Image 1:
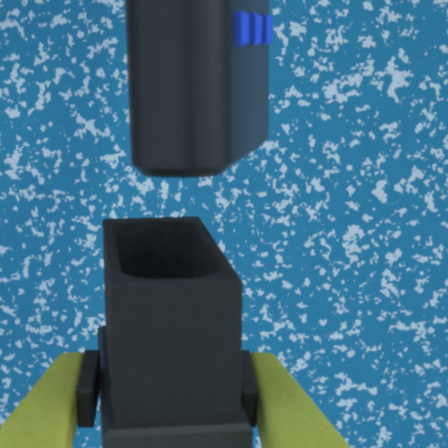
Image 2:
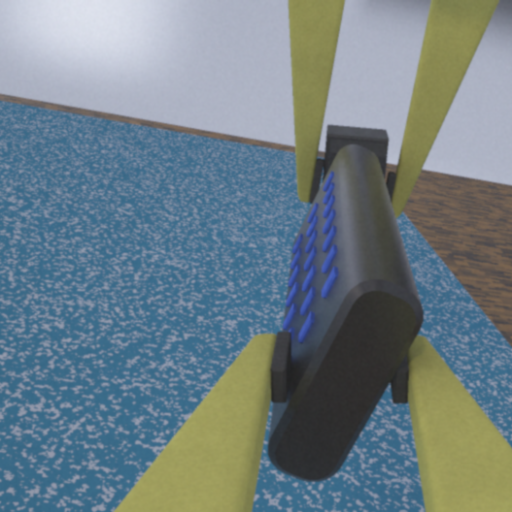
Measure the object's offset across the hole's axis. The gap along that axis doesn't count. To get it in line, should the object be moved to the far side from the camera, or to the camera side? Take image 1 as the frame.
To the far side from the camera, 8 mm.
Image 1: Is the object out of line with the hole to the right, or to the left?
right
